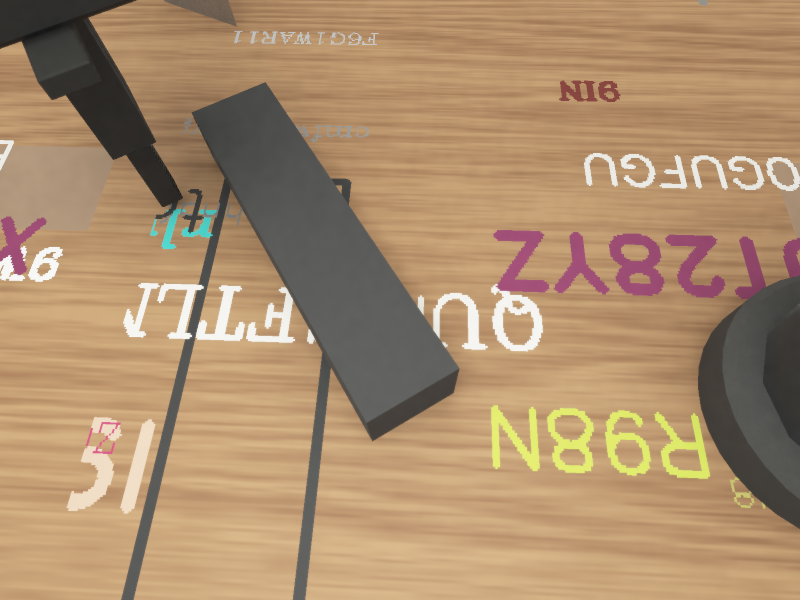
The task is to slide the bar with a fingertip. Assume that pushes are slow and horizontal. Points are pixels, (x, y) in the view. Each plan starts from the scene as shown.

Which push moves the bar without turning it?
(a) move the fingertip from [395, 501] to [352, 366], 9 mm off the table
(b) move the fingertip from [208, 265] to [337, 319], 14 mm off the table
(a)
